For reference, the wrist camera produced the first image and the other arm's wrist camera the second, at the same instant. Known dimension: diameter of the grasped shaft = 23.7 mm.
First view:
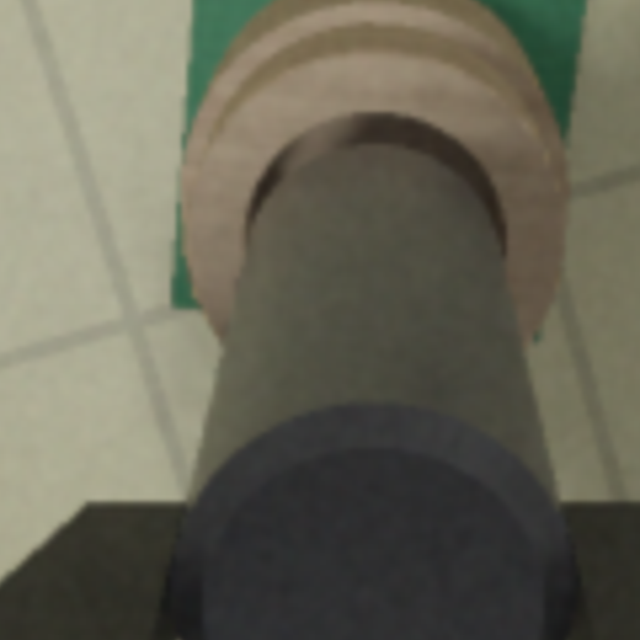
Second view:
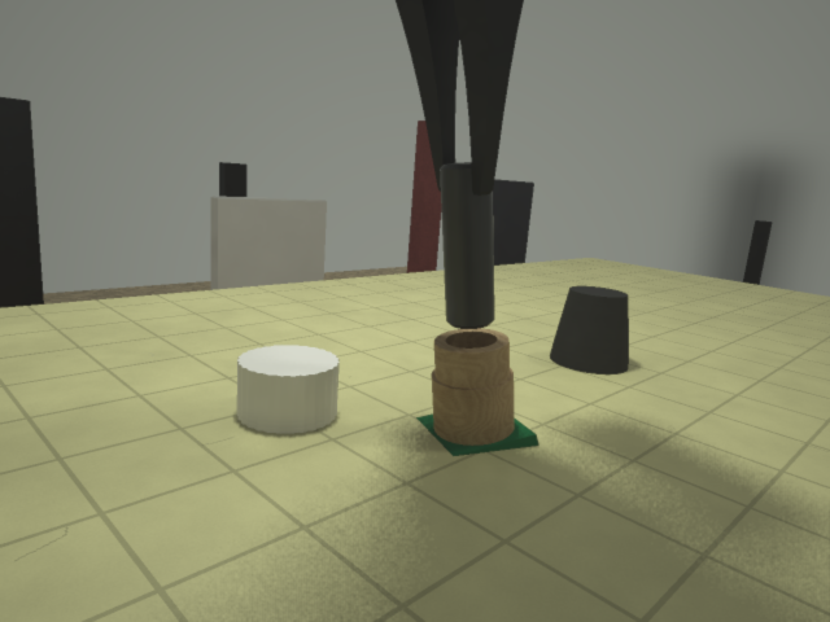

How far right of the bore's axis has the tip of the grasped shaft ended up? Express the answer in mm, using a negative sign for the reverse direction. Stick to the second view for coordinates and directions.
-0.2
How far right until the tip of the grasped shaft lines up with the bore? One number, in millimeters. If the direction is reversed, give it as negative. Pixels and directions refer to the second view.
0.2
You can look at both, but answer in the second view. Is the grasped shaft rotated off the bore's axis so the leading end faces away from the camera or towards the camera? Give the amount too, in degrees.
0°
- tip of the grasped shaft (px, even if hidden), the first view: (373, 265)
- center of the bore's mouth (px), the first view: (375, 242)
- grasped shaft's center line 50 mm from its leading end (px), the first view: (373, 451)
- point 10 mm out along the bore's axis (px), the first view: (375, 269)
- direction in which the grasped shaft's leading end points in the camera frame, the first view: [0.00, -0.33, 0.94]
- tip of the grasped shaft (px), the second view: (470, 323)
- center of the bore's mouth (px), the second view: (471, 339)
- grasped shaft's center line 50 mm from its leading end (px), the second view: (467, 220)
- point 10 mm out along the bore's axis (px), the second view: (470, 320)
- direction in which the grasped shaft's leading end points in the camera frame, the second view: [0.05, 0.96, 0.27]
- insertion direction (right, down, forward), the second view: [0.05, 0.96, 0.27]
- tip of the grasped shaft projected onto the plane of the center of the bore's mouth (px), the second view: (470, 339)
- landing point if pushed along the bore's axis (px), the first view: (373, 243)
